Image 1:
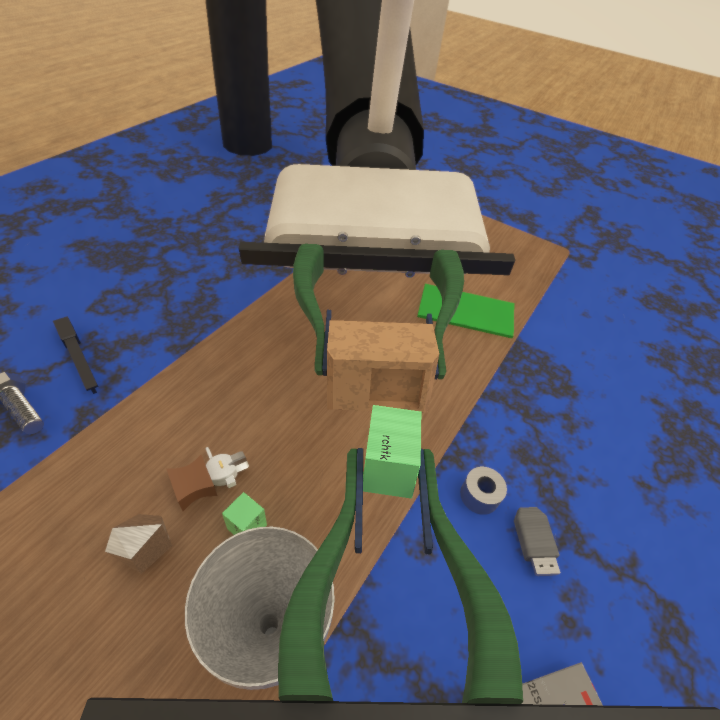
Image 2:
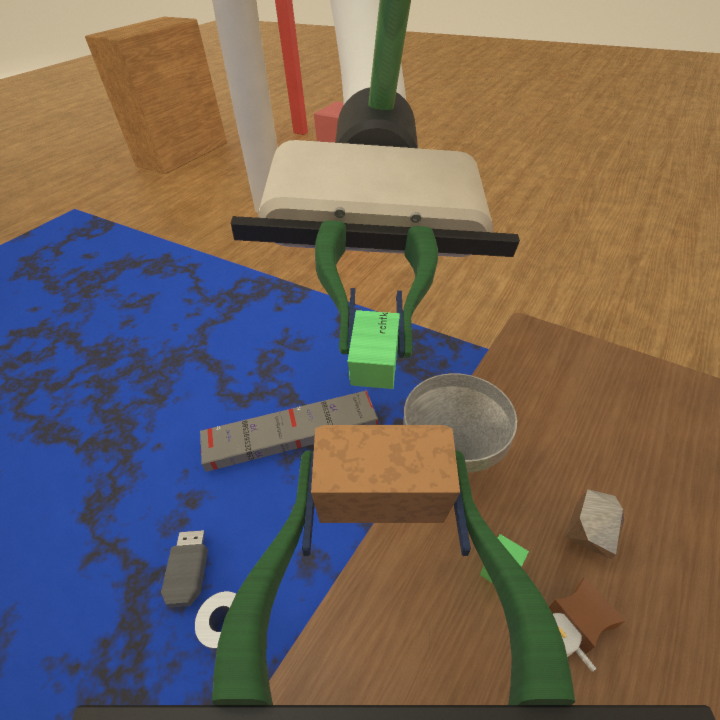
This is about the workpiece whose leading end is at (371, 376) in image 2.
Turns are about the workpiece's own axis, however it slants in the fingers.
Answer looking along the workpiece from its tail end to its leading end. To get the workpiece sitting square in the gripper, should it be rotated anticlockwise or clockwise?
anticlockwise
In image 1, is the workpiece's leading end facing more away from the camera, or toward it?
away
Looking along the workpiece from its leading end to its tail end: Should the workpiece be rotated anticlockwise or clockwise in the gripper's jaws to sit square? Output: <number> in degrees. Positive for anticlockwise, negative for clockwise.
-5.4
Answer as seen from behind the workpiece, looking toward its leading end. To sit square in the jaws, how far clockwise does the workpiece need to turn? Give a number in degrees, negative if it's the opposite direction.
-5.4
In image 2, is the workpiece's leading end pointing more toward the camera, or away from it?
toward
